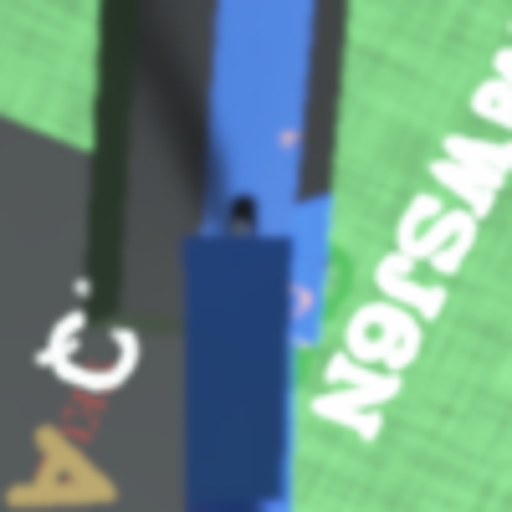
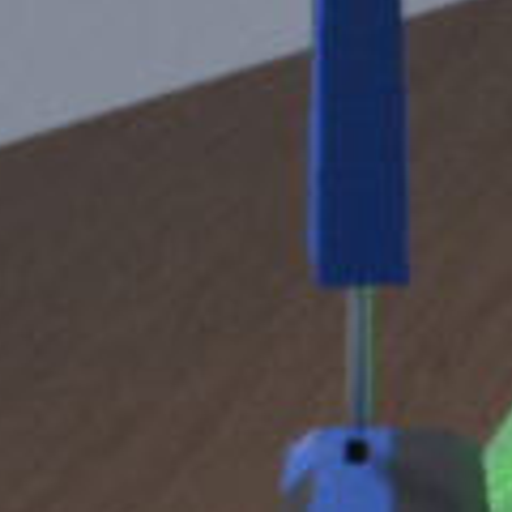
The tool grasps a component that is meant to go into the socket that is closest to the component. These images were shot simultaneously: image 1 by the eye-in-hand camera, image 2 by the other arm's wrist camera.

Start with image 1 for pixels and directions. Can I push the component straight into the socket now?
No. Roll the component 5° clockwise, as seen from its rear end. Then guide it straight in.
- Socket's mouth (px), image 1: (242, 241)
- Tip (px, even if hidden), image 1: (240, 256)
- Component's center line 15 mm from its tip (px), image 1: (238, 367)
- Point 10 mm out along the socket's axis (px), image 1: (240, 311)
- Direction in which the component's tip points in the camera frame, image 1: [0.00, -0.62, 0.79]
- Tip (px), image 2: (356, 424)
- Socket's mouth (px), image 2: (356, 451)
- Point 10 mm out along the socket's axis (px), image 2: (355, 316)
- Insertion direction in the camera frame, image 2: [0.00, 0.97, 0.24]
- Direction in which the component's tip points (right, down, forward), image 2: [0.01, 0.97, 0.24]
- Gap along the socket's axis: 2.0 mm
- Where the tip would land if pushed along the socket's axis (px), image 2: (357, 450)
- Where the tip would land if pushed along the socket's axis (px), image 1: (241, 242)
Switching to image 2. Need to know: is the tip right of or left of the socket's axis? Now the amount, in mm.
0.1 mm right
